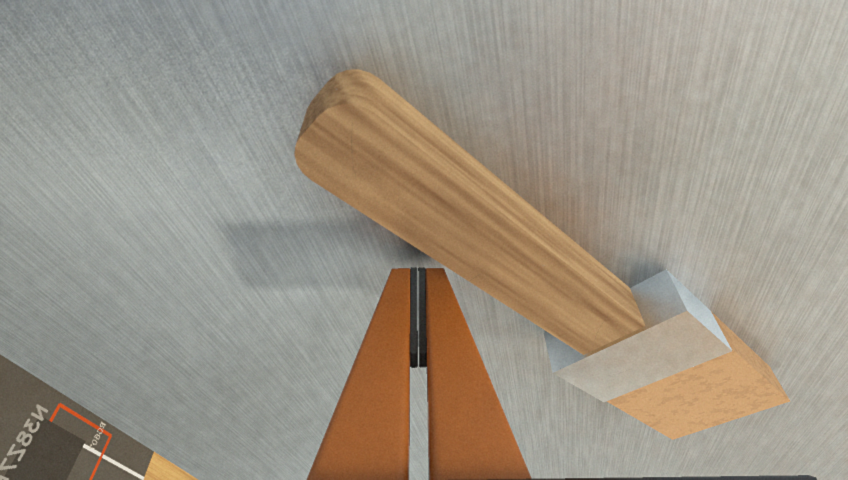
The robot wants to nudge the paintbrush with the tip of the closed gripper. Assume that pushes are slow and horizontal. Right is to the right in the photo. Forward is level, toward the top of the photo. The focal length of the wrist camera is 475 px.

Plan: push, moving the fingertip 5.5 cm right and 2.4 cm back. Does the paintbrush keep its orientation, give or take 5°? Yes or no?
Yes

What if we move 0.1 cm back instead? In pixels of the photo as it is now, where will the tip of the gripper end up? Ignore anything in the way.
(417, 278)

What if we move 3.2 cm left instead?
(286, 276)

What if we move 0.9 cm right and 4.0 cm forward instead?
(464, 131)

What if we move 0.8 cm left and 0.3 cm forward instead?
(385, 266)

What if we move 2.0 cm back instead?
(418, 322)
